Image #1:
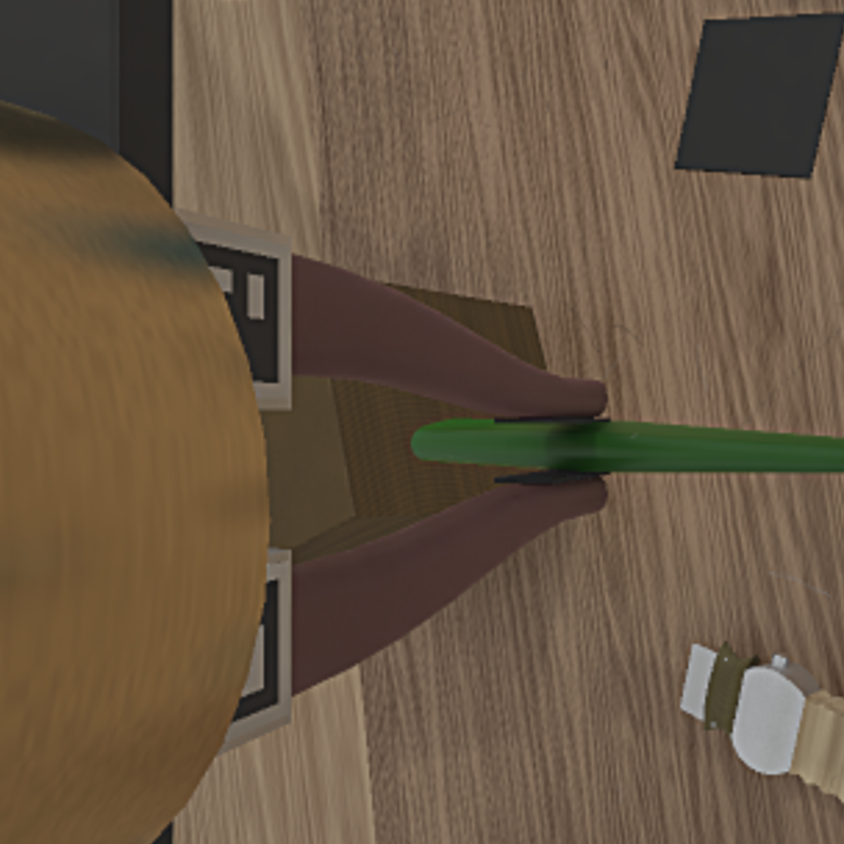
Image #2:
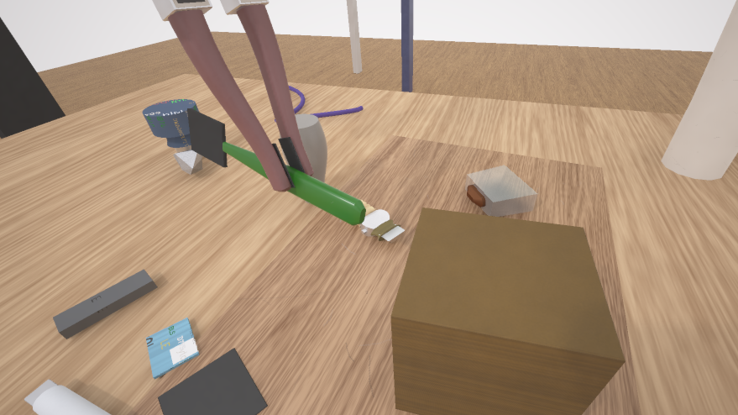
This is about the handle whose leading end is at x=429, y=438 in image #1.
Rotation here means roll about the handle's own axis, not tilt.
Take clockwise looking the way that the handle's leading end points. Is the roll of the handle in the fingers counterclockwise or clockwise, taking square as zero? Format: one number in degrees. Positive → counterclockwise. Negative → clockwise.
13
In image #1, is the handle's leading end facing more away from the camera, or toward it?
Away
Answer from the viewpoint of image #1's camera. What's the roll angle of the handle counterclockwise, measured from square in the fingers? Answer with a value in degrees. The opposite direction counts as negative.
13
